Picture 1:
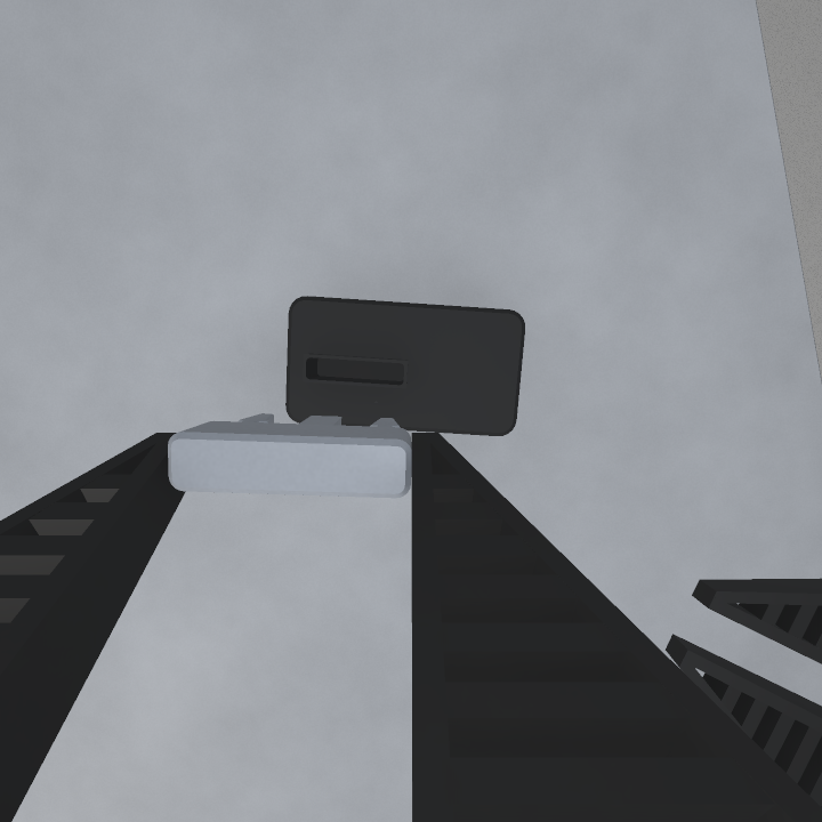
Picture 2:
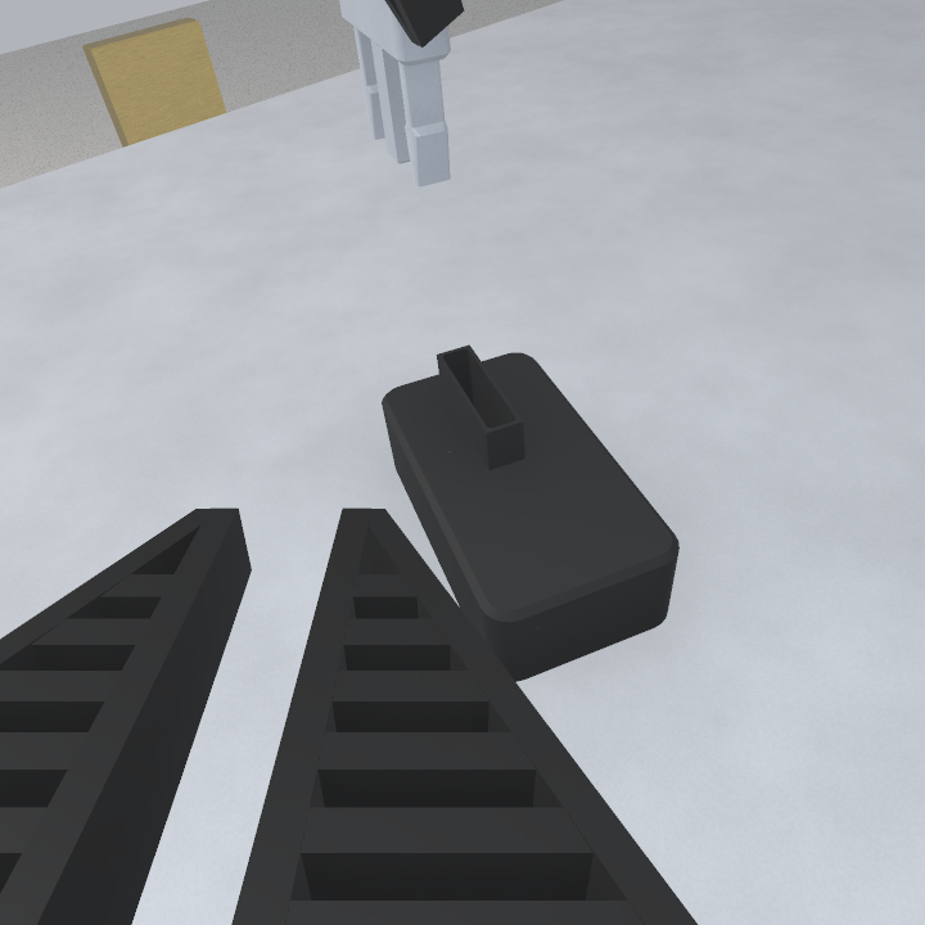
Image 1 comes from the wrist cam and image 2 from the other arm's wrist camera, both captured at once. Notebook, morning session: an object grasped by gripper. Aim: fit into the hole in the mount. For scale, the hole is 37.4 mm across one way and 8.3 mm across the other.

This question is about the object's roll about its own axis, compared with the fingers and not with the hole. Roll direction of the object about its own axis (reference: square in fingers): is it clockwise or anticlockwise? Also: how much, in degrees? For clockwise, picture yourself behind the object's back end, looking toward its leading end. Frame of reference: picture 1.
2° clockwise
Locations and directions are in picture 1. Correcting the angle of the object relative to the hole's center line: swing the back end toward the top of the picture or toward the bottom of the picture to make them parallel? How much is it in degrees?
0°
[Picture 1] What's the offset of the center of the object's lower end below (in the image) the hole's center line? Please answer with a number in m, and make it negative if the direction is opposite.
0.0112
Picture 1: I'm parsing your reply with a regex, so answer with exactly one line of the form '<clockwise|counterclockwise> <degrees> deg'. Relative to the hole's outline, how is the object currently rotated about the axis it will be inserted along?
counterclockwise 2 deg
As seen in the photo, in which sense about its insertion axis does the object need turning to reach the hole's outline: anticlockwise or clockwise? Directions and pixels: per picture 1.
clockwise
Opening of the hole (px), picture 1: (355, 371)
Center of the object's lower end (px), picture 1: (326, 430)
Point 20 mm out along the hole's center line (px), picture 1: (348, 374)
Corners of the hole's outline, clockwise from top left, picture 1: (306, 357), (404, 363), (403, 385), (305, 379)
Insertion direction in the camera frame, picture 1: [0.00, -0.13, 0.99]
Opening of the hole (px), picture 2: (477, 385)
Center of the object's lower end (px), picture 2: (408, 155)
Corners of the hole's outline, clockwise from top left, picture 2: (441, 355), (467, 347), (517, 420), (488, 429)
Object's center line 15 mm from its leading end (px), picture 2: (398, 80)
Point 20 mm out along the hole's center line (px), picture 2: (471, 325)
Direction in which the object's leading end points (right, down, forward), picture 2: [0.07, 0.71, 0.70]
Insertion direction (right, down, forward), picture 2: [0.08, 0.71, 0.70]
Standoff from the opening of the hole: 0.0674 m
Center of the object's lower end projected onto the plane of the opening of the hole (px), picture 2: (442, 400)
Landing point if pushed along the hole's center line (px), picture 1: (357, 400)
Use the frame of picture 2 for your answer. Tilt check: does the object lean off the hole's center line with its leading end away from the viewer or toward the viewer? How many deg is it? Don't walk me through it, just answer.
0°
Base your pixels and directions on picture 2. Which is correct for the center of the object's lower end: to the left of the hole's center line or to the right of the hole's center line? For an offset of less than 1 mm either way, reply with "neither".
Left
